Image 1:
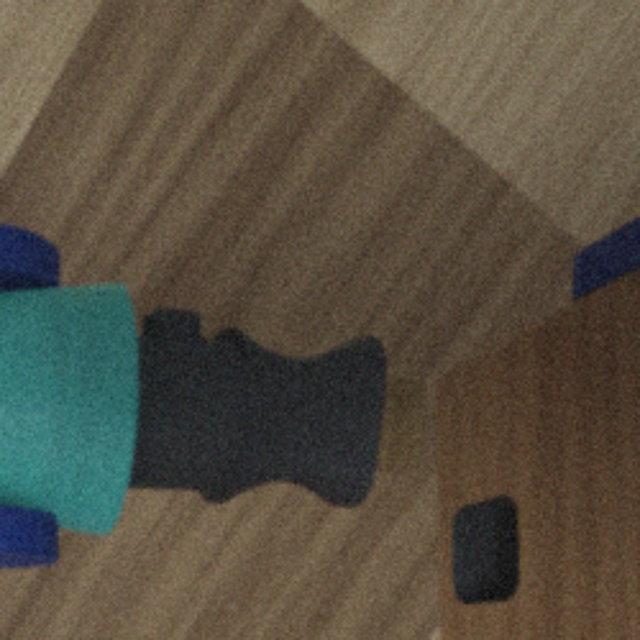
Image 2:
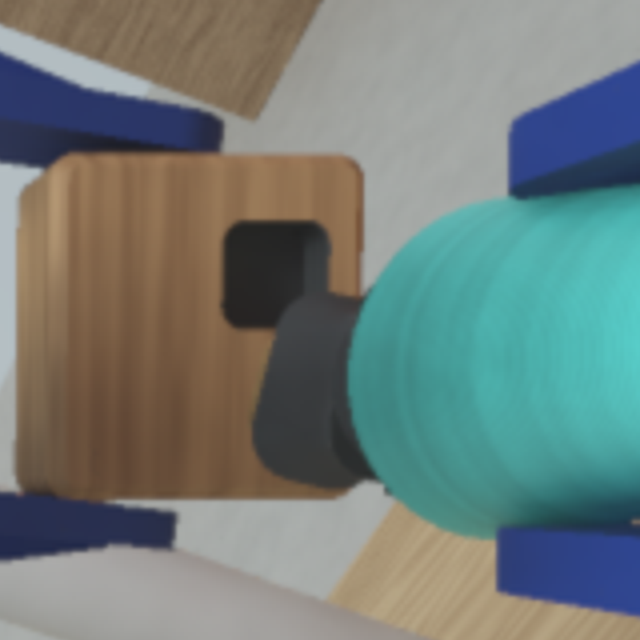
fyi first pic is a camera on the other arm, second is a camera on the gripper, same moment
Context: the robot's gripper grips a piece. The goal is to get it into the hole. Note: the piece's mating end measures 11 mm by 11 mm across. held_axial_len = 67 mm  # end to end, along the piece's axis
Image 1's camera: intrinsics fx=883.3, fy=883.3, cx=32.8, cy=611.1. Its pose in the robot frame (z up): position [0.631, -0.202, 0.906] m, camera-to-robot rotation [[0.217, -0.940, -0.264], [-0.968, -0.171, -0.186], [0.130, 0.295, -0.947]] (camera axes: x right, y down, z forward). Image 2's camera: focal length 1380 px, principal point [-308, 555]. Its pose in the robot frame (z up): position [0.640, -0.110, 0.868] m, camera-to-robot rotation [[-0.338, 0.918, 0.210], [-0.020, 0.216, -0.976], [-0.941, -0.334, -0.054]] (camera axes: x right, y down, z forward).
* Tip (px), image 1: [398, 426]
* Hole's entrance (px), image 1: [483, 551]
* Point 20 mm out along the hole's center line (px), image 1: [333, 548]
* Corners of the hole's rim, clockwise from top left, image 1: [452, 510], [516, 493], [519, 598], [453, 604]
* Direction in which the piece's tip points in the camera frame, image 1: [0.99, 0.01, 0.14]
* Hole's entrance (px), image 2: [276, 275]
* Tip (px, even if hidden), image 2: [302, 394]
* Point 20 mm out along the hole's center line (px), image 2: [364, 247]
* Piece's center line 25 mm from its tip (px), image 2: [433, 378]
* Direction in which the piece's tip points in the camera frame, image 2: [-0.03, -0.06, 1.00]
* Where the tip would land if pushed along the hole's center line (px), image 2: [250, 401]
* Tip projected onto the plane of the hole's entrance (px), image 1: [495, 430]
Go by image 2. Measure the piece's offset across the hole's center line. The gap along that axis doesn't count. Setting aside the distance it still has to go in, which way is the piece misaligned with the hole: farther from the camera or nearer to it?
Nearer
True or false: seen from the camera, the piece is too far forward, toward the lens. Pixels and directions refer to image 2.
True
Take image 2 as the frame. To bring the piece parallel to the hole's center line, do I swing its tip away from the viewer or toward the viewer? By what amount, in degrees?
0°
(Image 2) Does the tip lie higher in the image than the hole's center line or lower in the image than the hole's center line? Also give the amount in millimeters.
14 mm lower
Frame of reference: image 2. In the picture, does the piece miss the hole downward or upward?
It misses downward in the picture.
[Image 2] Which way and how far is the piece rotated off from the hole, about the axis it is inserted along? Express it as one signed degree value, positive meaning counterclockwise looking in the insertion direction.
-13°
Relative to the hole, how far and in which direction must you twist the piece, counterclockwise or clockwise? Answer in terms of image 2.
Twist it 13° counterclockwise.
